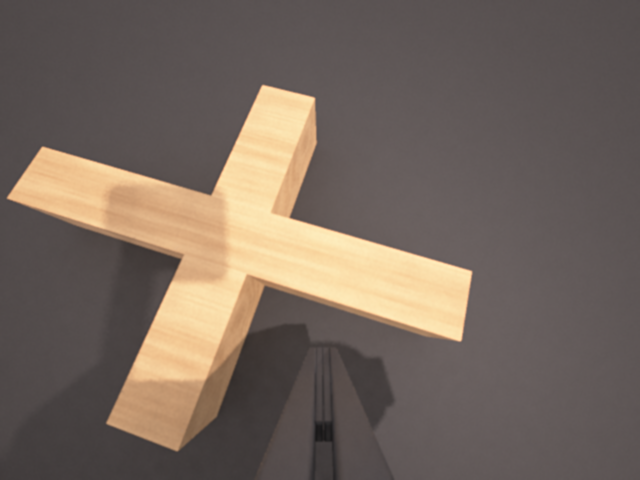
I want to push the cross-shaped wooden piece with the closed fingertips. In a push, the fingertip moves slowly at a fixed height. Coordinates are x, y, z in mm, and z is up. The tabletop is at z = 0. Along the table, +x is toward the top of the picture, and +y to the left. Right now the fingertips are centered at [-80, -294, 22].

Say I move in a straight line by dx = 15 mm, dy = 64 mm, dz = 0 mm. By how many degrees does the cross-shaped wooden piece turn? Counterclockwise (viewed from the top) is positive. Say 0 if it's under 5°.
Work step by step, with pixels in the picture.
The push goes from [322, 355] to [138, 308].
In the picture, it goes mostly left.
The center of mass is at [240, 244]. Projected to the push's height, it's at [234, 239].
The push's line passes below the center of mass.
Pushing left, below the center of mass, turns it clockwise.
Answer: -27
